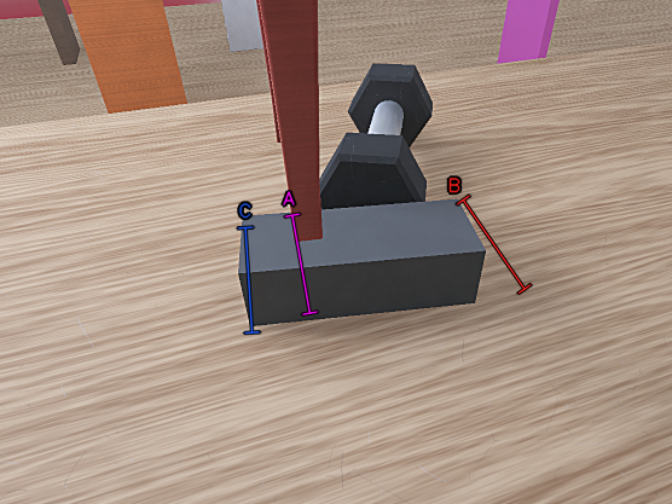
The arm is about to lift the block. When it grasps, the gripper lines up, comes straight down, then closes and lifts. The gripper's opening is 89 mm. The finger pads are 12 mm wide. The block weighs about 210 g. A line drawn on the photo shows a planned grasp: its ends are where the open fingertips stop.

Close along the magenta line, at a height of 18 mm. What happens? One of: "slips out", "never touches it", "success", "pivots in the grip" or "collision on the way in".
success
